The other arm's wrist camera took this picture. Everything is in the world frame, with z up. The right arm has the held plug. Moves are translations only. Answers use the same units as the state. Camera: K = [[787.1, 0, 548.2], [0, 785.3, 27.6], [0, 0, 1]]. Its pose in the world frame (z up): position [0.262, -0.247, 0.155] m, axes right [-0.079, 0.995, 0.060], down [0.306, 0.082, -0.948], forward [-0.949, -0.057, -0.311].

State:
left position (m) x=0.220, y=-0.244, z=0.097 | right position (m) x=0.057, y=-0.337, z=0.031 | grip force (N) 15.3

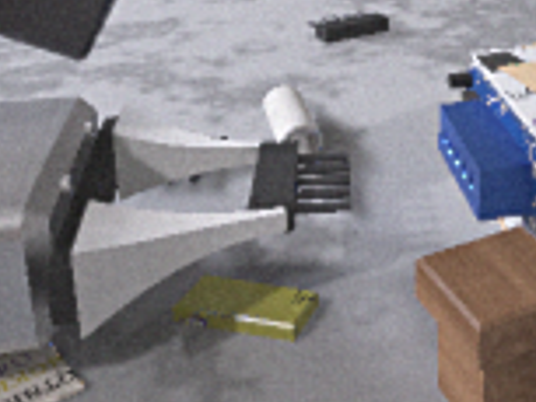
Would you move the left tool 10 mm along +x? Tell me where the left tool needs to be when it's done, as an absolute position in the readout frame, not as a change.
x=0.230, y=-0.244, z=0.097
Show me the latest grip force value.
15.3 N
